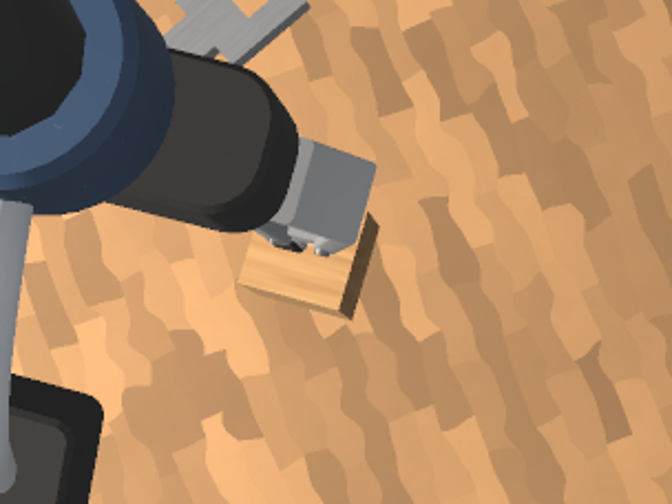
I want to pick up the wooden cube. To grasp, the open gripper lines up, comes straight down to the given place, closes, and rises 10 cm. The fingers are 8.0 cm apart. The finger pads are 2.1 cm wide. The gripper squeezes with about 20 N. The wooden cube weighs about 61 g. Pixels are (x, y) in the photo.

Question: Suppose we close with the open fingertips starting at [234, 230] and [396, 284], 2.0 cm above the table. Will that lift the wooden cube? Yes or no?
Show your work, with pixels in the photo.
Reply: Way in: clear.
The fingers overlap it by 2.7 cm from their tips.
Width at the pads: 4.7 cm
Once gripped, the pads press on it head-on.
Weight: about 61 g
Center of mass: [311, 253], 0.1 cm horizontally from the middle of where it's gripped
The pads can hold that.
Answer: Yes
